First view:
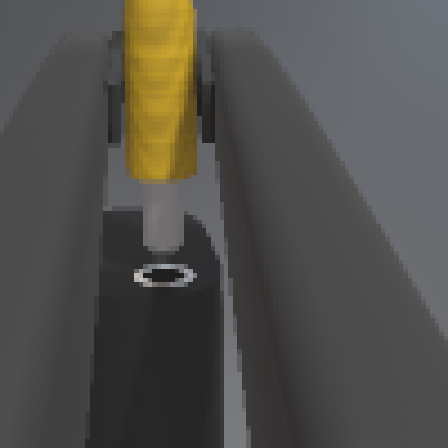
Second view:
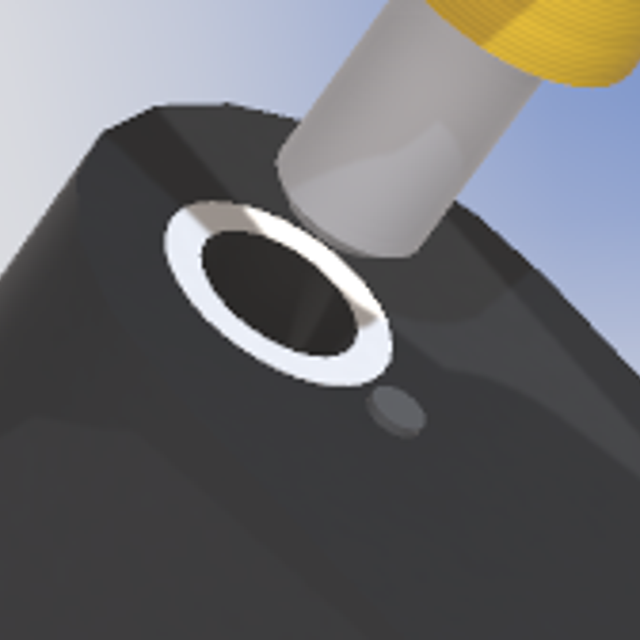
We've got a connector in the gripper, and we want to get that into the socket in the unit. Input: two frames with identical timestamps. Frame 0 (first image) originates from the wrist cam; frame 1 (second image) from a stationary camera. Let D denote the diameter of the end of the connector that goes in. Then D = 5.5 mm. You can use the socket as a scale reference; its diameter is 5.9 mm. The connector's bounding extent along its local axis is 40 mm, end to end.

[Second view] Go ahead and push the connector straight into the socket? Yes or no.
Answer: Yes. It's lined up and straight, so guide it straight in.
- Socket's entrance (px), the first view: (164, 275)
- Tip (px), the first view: (163, 249)
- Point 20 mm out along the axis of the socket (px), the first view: (161, 135)
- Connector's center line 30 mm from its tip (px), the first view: (159, 35)
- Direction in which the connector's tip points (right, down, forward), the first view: [0.02, 0.99, 0.14]
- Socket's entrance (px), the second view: (279, 294)
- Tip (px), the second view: (337, 215)
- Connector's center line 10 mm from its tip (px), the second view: (493, 2)
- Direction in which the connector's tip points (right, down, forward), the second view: [-0.61, 0.64, 0.47]
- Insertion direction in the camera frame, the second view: [-0.61, 0.64, 0.47]
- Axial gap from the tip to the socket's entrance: 3.8 mm
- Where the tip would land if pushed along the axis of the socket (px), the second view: (280, 294)
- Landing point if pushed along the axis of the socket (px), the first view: (164, 275)
